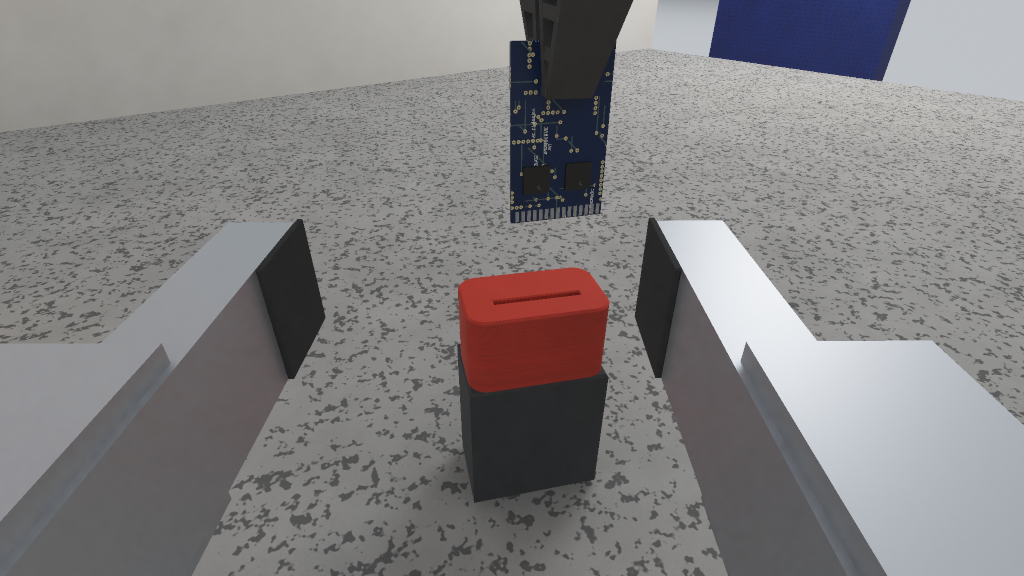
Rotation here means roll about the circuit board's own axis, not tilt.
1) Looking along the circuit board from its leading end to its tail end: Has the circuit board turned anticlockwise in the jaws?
no
